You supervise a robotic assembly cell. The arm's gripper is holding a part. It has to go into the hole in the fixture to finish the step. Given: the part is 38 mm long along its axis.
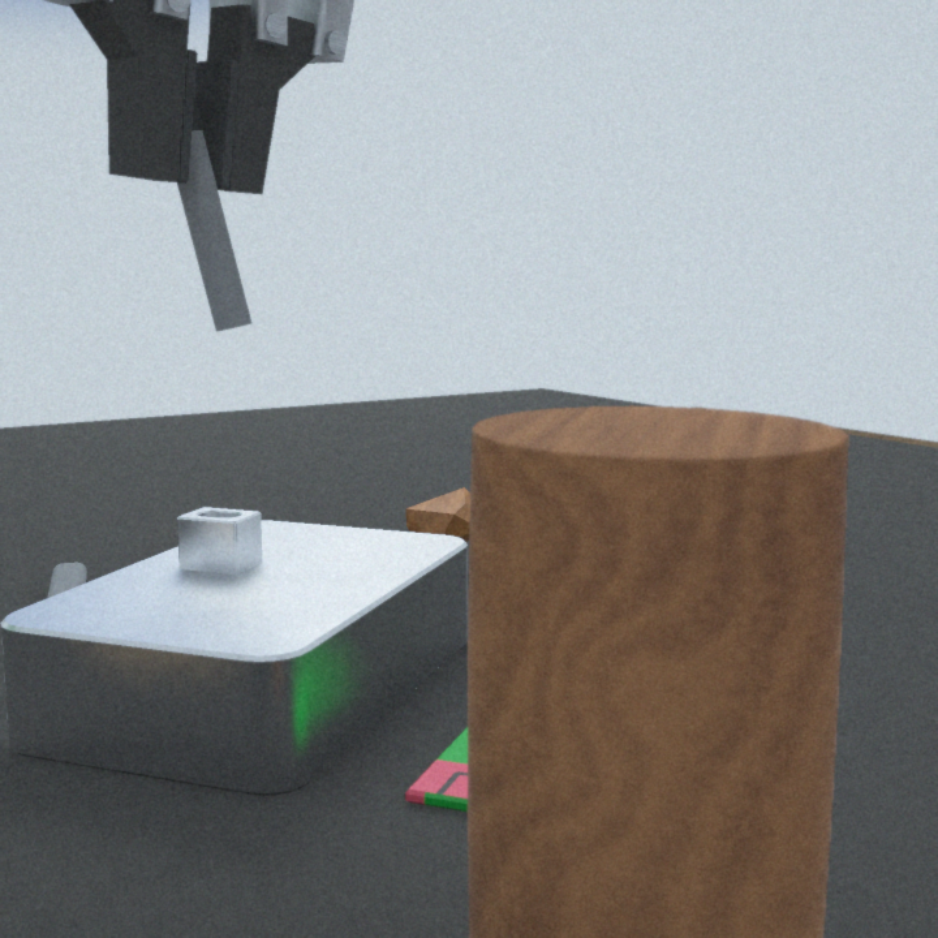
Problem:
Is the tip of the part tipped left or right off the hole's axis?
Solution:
Right

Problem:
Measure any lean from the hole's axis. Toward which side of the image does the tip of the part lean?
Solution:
Right

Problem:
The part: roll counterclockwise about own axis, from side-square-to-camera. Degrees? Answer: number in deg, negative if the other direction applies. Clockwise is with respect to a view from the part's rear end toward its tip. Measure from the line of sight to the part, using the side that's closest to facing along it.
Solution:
33

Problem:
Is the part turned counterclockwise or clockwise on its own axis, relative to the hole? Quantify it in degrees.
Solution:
Clockwise, 25°

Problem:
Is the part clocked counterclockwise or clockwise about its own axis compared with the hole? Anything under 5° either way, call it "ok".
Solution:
Clockwise

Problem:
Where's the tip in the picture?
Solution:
[234, 327]

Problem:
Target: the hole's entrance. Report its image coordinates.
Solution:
[219, 514]

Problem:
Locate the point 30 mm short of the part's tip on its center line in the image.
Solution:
[194, 176]

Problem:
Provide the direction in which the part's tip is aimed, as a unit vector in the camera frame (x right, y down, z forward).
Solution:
[0.22, 0.96, 0.17]

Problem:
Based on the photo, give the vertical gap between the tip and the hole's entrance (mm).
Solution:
37.4 mm

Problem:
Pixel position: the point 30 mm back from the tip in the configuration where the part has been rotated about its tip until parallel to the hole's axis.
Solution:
[228, 172]

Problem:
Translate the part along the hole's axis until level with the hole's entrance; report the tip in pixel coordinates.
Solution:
[240, 512]
